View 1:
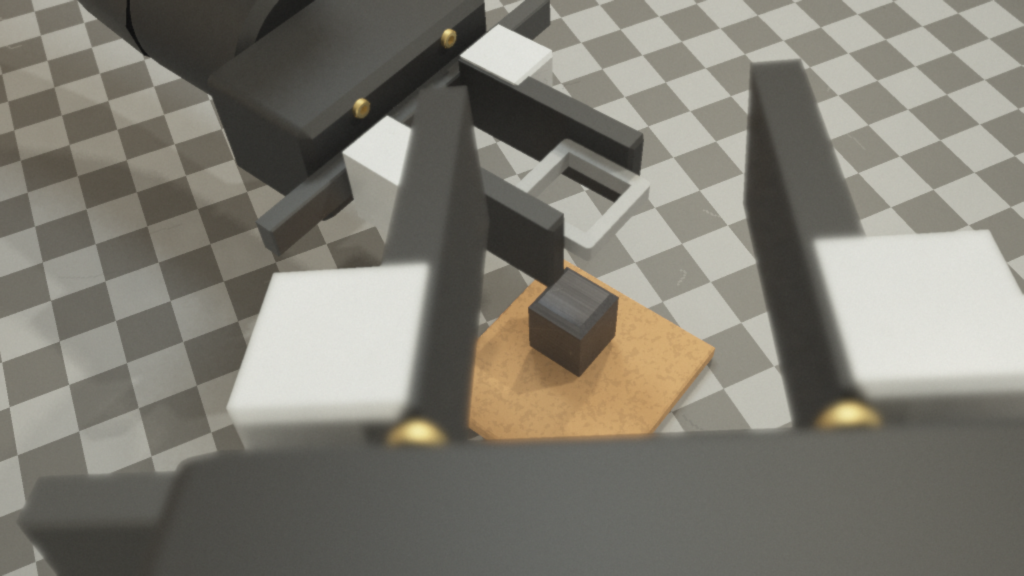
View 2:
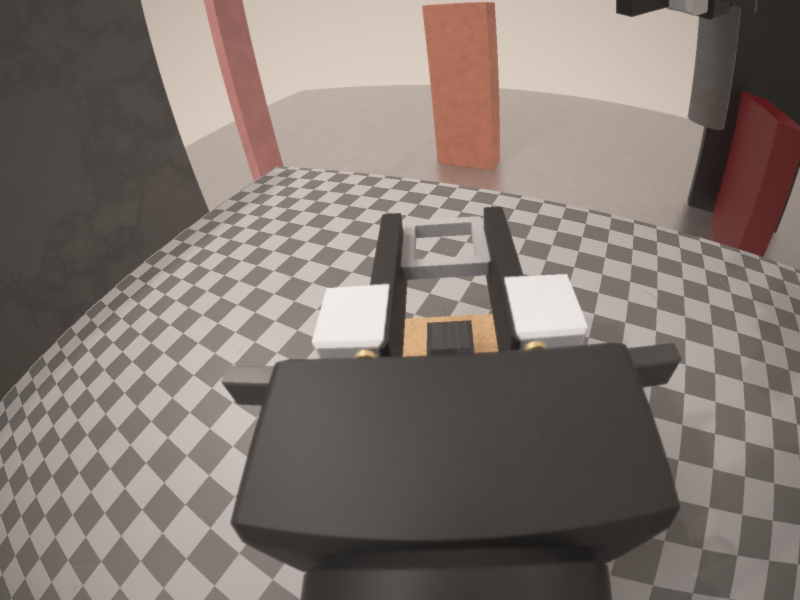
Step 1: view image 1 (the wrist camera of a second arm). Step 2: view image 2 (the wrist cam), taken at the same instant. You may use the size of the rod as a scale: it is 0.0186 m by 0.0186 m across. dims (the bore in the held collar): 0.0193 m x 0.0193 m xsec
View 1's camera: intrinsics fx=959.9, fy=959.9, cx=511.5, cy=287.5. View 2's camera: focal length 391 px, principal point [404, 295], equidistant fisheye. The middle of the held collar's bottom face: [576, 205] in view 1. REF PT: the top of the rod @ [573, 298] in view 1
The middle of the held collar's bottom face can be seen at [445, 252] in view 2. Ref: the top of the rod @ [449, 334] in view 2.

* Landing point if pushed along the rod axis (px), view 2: [449, 334]
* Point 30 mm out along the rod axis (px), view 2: [446, 275]
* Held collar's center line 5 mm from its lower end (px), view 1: [577, 191]
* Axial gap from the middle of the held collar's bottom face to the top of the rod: 39.8 mm
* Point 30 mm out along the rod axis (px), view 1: [575, 230]
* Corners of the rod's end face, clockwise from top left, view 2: [431, 322], [466, 320], [469, 347], [431, 349]
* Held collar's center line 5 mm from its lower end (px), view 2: [444, 240]
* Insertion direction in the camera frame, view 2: [0.12, 0.74, 0.66]
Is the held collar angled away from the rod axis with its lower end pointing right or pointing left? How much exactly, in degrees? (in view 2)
0 degrees
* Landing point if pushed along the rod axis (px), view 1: [574, 298]
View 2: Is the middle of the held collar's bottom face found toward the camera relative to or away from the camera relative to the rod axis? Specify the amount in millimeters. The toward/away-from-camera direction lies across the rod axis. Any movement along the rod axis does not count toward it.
Away, 0.1 mm
